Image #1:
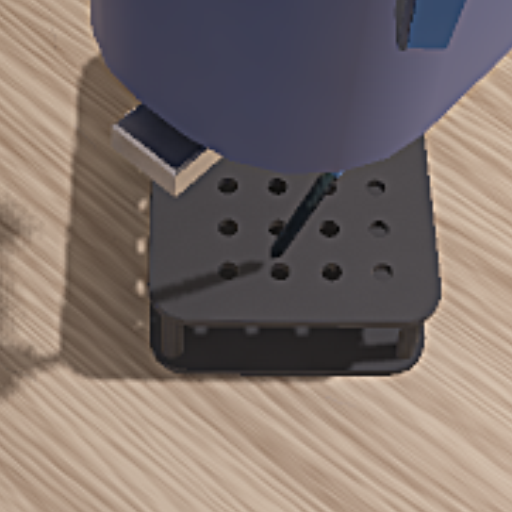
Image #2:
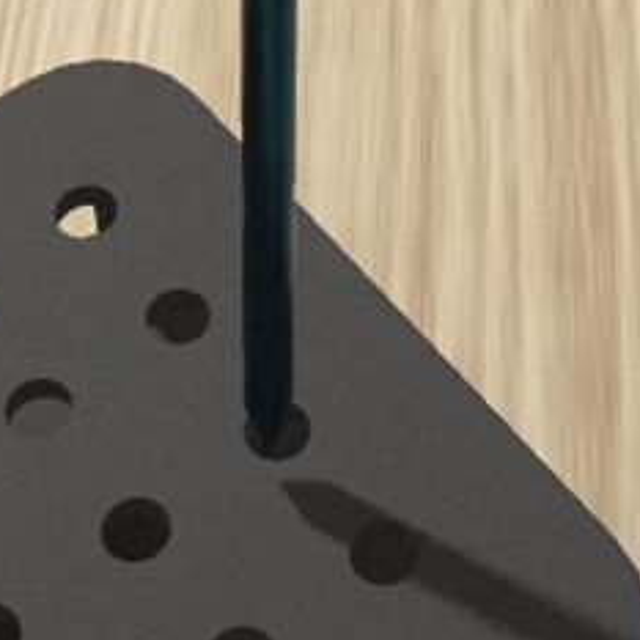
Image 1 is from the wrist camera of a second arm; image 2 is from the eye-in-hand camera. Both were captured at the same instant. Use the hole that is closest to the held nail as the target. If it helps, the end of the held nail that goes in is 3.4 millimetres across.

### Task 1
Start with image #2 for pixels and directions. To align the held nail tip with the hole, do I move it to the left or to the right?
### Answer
Right

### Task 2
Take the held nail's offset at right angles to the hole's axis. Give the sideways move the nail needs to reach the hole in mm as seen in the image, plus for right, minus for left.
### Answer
+0.7 mm

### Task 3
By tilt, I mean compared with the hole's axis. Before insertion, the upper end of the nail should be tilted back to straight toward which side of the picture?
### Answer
Left

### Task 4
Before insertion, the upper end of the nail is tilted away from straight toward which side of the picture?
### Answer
Right

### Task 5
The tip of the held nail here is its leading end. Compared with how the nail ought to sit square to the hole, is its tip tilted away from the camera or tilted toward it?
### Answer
Toward it

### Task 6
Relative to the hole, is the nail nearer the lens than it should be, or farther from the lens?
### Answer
Nearer

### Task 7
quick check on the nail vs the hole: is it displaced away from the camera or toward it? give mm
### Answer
toward the camera, 2.9 mm

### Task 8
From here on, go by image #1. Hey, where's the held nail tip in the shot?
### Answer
(271, 258)

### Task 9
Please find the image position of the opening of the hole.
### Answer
(280, 271)

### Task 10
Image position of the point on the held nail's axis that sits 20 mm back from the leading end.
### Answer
(295, 224)

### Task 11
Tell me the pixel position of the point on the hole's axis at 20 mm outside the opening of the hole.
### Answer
(286, 223)

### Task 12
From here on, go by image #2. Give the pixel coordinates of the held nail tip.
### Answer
(267, 453)

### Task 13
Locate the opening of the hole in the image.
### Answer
(277, 430)

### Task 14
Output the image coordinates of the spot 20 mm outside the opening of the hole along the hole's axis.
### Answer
(270, 272)

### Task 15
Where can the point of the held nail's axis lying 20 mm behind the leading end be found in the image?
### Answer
(268, 231)

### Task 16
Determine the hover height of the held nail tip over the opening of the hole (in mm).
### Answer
2.1

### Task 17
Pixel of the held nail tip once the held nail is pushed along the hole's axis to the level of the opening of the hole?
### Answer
(268, 468)

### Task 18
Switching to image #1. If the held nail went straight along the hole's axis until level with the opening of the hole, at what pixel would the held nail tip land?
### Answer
(271, 263)

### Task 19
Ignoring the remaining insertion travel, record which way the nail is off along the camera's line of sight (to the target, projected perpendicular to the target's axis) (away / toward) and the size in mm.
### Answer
Away, 2.0 mm

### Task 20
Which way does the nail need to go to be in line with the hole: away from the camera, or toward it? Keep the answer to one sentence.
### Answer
It needs to go toward the camera.
